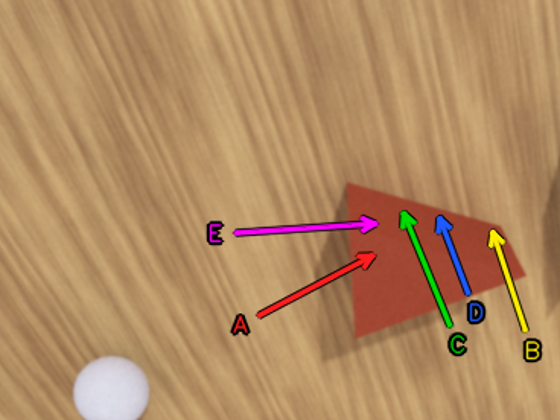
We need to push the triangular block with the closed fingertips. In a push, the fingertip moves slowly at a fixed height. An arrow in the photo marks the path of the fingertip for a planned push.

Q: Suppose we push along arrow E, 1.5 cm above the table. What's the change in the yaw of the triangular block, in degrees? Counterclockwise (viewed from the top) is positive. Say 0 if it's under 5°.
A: -22
